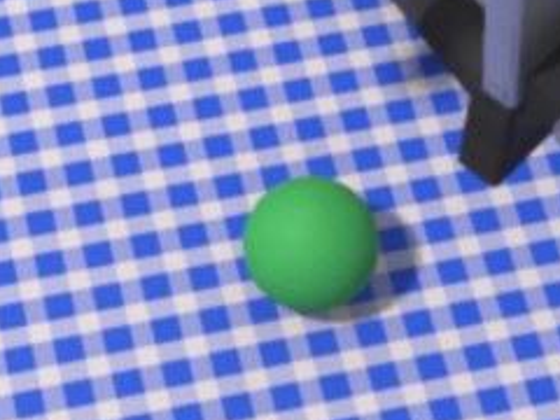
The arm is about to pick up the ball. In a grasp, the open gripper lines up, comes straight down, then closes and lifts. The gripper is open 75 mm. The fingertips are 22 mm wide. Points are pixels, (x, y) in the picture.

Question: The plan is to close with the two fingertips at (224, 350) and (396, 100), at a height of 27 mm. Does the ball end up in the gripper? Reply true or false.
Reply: false
